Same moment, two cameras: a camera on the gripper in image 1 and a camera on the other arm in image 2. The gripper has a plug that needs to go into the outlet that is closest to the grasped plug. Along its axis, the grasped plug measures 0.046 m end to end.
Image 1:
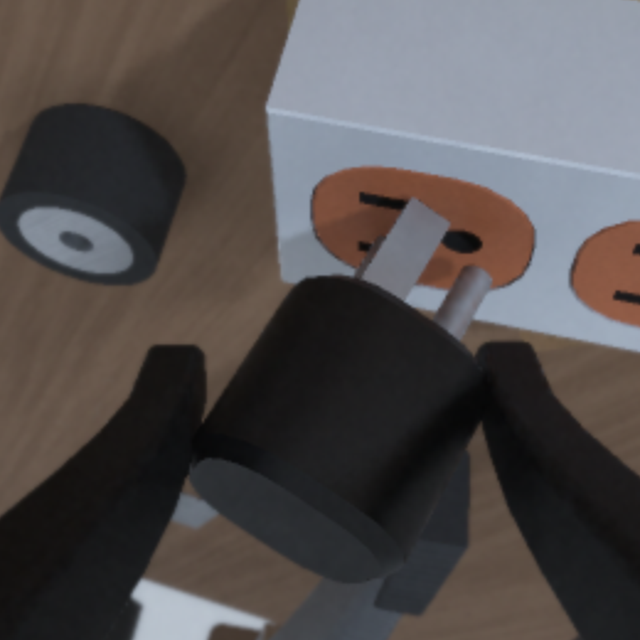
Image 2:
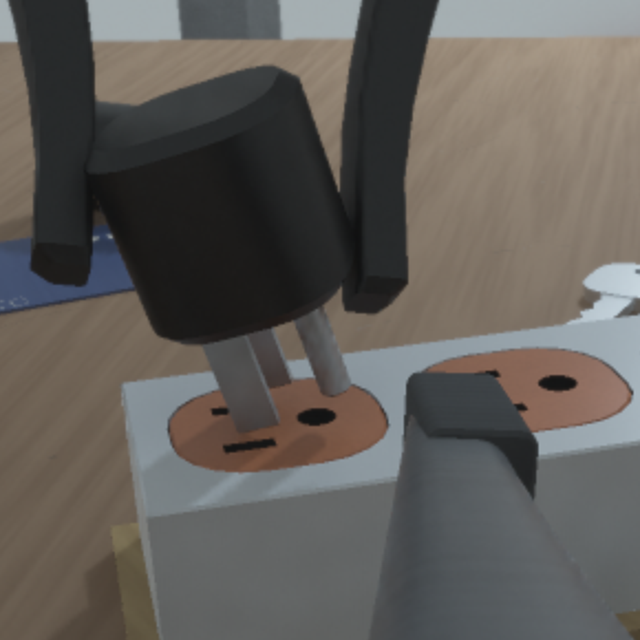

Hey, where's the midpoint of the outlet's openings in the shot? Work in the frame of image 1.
x=420, y=234
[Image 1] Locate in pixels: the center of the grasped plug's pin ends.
x=443, y=250
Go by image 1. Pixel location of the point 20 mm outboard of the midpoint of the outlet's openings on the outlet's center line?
x=391, y=358
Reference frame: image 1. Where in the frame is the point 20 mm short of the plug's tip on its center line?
x=377, y=361
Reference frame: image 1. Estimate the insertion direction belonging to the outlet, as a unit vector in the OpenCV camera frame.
[0.23, -0.87, 0.43]
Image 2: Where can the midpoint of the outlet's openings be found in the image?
x=277, y=422
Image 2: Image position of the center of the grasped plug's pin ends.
x=299, y=399
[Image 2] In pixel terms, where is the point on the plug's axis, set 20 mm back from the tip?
x=252, y=278
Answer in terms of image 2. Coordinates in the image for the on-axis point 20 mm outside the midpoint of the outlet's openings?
x=267, y=294
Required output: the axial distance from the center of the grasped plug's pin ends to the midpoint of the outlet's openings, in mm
2.6
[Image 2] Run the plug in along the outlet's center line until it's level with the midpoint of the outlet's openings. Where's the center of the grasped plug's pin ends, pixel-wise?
x=300, y=415
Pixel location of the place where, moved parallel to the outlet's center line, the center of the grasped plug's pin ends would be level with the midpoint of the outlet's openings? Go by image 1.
x=447, y=234
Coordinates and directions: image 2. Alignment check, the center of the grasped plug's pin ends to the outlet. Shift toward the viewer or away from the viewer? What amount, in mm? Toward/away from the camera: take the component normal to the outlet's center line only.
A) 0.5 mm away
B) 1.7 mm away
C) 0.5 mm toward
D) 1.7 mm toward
D
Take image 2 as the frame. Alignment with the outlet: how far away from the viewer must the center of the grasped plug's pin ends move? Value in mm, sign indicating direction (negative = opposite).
-1.7
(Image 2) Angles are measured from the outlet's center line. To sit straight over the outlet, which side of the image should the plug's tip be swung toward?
Left
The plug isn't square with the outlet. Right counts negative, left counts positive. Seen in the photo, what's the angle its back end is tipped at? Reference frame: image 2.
16°
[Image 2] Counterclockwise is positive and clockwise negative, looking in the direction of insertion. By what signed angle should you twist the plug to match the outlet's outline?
+20°
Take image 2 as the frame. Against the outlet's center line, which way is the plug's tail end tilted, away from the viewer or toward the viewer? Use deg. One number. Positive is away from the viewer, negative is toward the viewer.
0
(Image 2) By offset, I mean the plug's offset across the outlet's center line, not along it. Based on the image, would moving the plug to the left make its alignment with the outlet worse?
No
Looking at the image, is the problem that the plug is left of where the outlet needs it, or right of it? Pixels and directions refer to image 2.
It's right of it.
